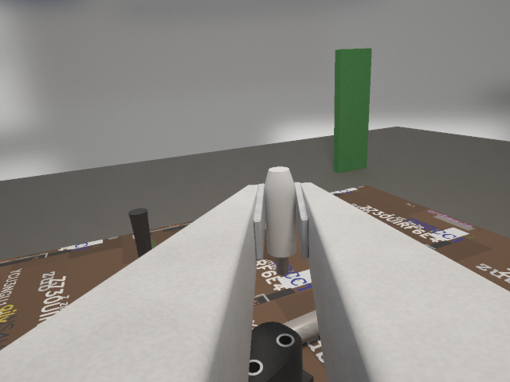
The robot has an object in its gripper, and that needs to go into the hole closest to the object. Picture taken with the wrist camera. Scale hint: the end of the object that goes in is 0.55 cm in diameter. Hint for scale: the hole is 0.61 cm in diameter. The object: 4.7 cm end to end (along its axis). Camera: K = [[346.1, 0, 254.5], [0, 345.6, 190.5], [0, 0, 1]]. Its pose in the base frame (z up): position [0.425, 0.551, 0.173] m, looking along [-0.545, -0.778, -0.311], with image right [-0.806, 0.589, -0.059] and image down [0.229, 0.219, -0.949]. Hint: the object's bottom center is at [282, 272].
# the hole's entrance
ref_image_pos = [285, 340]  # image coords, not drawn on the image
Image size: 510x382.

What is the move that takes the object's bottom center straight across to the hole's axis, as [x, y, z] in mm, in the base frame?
[0.0, 0.0, 0.0]
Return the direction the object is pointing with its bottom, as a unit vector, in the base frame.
[0.00, 0.00, -1.00]
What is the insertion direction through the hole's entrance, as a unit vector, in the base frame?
[0.00, 0.00, -1.00]
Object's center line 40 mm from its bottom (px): [279, 185]
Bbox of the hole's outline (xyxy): [278, 335, 291, 344]
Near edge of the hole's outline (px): [285, 344]
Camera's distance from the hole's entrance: 17.7 cm
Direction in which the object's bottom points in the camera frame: [0.06, 0.95, 0.31]
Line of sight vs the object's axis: 58 degrees
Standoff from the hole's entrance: 36.0 mm
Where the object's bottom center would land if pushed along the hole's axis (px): [285, 340]
